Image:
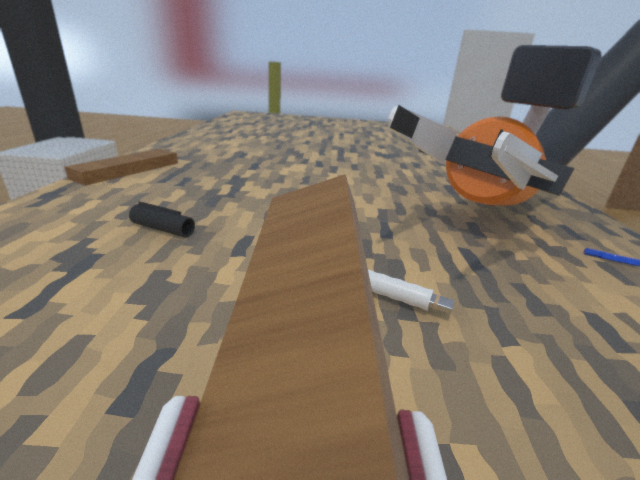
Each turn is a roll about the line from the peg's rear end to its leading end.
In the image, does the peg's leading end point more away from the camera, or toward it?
Away
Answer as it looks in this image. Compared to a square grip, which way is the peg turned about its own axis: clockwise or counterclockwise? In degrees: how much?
23° counterclockwise
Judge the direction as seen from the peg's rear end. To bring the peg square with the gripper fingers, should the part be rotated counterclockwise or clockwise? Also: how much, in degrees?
23° clockwise
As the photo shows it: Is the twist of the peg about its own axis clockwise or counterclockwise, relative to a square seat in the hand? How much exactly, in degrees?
23° counterclockwise
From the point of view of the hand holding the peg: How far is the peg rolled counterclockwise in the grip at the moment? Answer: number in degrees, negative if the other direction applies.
+23
